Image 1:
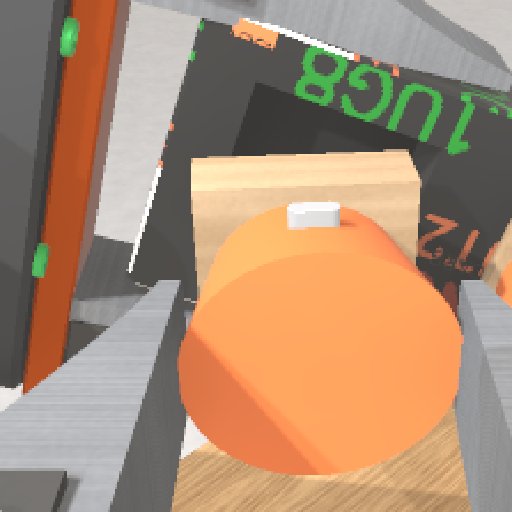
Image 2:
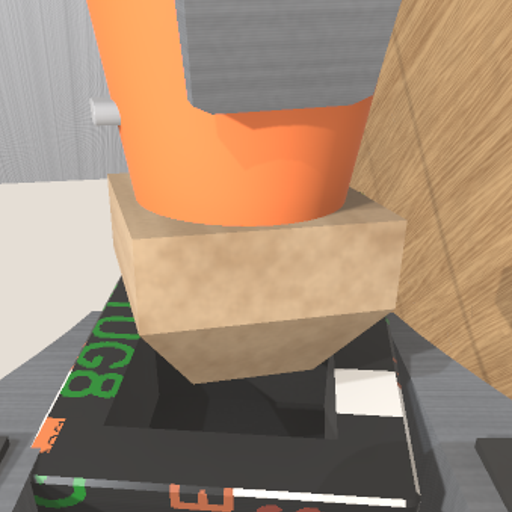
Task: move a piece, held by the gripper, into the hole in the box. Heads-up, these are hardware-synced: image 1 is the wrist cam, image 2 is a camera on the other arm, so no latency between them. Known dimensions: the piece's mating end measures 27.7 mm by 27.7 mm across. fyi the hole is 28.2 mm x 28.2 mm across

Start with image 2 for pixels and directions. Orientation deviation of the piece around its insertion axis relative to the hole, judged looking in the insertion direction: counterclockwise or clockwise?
counterclockwise
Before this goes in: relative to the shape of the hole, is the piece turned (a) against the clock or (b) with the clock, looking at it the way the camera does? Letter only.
a
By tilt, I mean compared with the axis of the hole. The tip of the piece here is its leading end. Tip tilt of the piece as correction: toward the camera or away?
As correction, the tip should be tilted 6° away from the camera.
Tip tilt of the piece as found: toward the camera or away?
As found, the tip is tilted 6° toward the camera.
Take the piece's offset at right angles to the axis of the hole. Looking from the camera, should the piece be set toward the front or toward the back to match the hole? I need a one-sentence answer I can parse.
It should be set toward the back.
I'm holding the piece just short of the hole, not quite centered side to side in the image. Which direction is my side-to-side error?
Rightward.
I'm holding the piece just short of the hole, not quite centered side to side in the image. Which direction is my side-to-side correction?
Leftward.
